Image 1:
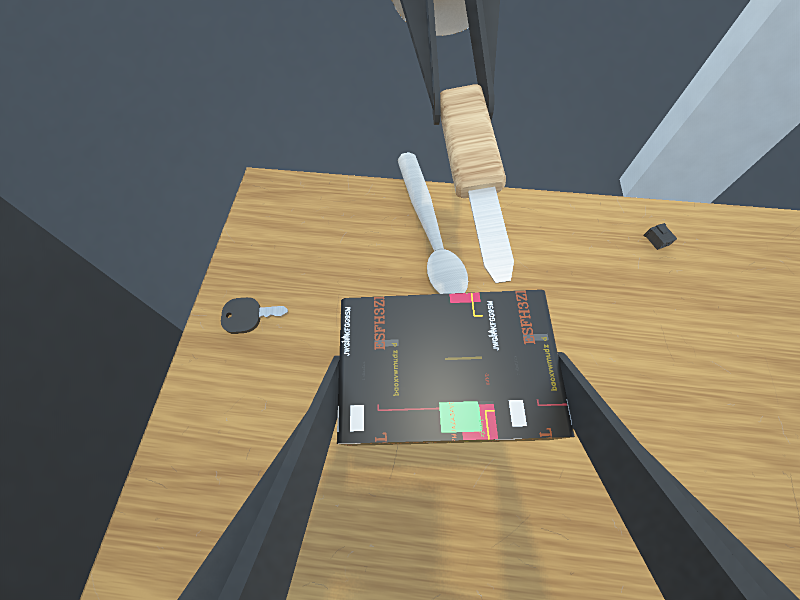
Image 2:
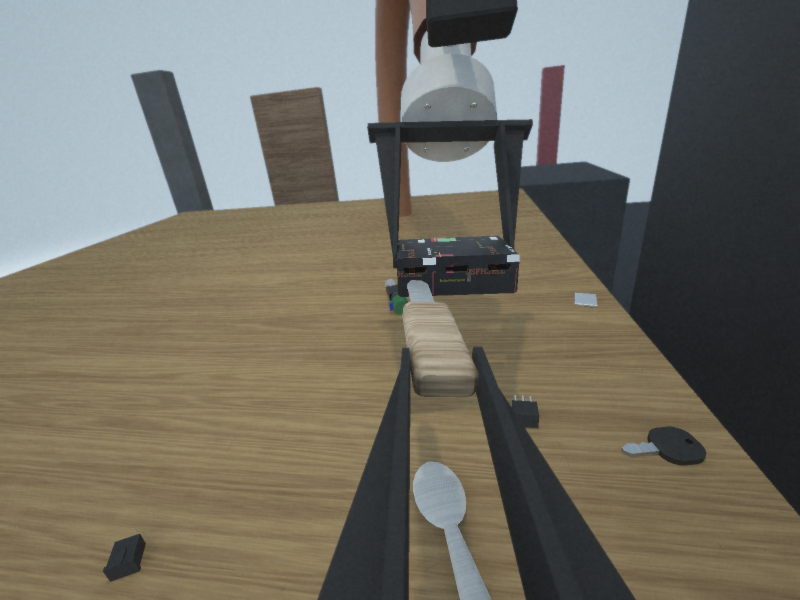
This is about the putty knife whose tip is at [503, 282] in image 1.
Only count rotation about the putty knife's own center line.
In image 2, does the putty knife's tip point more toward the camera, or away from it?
away
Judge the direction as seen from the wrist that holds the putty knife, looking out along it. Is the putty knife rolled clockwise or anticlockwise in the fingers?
clockwise
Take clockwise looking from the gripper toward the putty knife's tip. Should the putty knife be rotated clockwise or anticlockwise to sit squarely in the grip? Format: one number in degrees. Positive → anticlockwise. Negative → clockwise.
5
